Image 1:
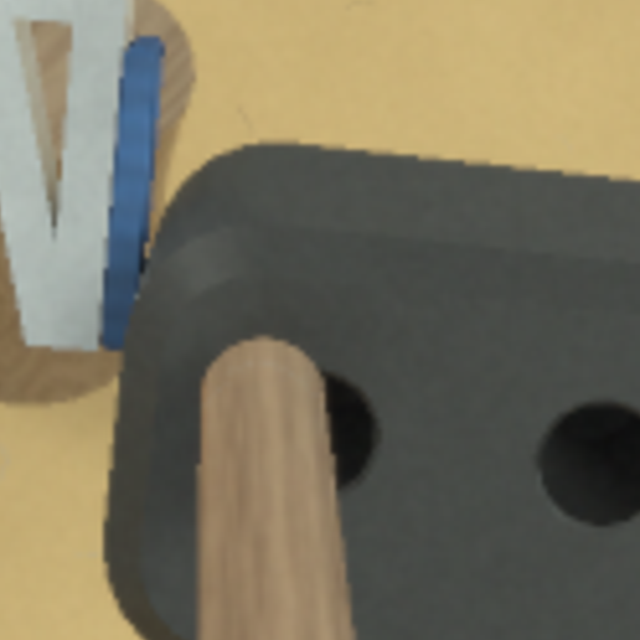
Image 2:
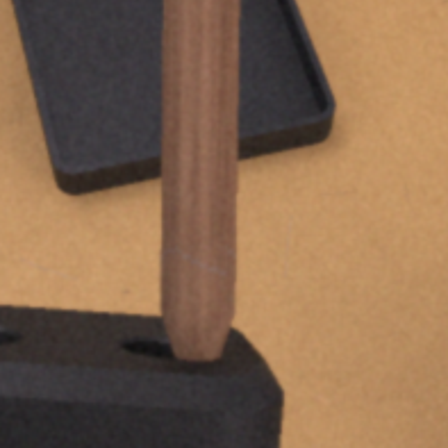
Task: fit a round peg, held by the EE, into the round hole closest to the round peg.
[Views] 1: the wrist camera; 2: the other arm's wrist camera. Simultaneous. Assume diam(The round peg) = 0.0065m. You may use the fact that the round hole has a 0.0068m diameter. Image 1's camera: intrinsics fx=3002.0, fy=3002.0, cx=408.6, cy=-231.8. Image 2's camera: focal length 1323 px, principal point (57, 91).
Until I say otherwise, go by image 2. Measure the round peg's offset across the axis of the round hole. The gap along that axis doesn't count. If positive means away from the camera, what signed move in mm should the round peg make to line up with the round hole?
+2.8 mm
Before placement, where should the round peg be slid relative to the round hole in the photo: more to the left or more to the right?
It should be slid more to the left.
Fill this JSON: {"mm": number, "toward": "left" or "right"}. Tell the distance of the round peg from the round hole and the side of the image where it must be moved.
{"mm": 3.4, "toward": "left"}
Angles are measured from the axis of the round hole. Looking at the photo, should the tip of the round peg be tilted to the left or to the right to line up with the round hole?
To the left.
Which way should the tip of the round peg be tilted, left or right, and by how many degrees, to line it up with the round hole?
Left, 4 degrees
